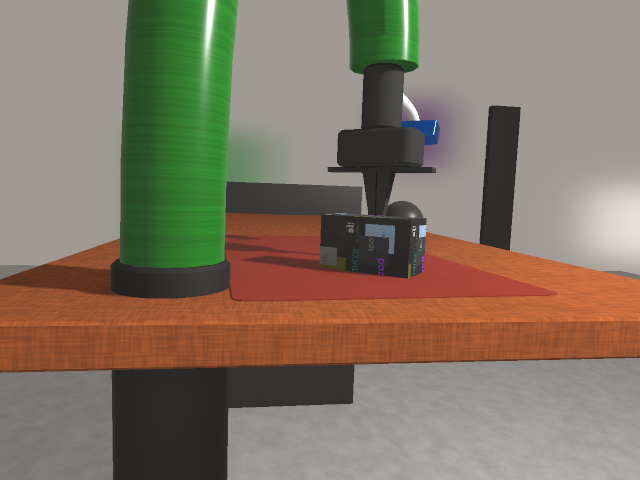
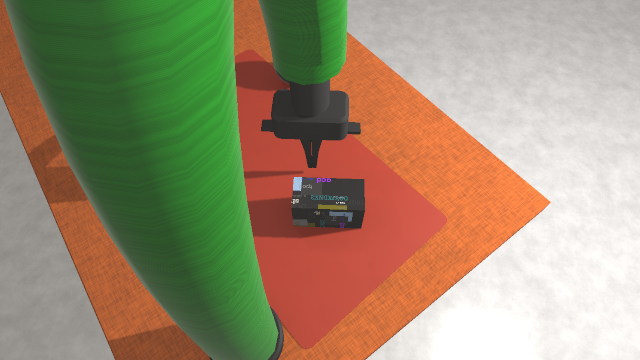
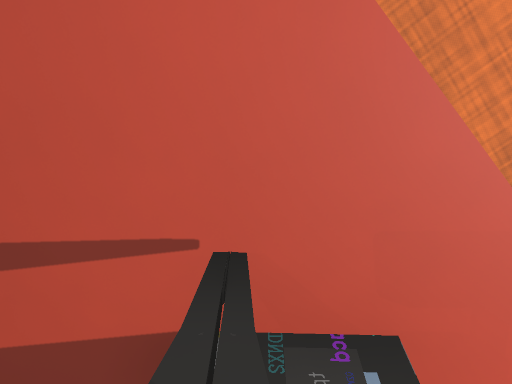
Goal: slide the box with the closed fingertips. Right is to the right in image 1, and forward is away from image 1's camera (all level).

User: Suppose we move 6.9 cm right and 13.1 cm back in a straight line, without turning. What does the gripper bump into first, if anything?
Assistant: The box
